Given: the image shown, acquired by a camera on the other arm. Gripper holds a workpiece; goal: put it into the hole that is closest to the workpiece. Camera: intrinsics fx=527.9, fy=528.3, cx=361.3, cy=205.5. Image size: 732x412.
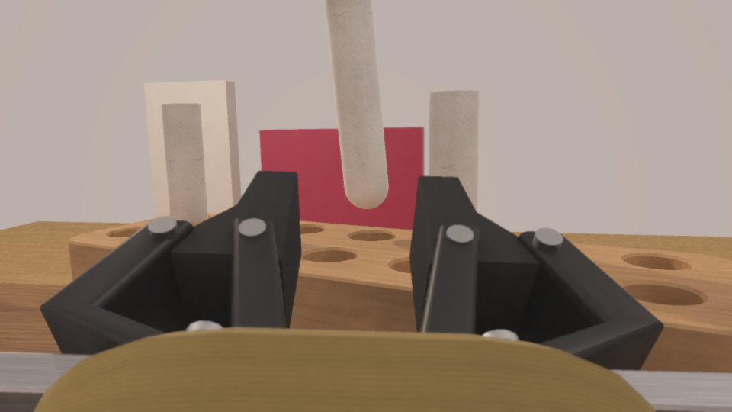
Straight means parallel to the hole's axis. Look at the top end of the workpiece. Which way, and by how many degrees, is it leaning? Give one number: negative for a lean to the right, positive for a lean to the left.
+5°

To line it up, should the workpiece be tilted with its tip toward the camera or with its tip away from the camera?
Tilt it 3° with its tip toward the camera.

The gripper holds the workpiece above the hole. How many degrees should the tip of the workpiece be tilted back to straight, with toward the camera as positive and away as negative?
+3°

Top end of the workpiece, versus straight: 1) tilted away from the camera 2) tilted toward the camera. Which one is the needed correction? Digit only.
1

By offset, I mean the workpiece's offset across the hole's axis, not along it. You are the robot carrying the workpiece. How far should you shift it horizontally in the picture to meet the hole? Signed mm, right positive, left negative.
+1 mm

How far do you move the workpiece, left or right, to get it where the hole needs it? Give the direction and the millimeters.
1 mm right

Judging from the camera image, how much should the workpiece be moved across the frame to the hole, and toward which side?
1 mm toward the right
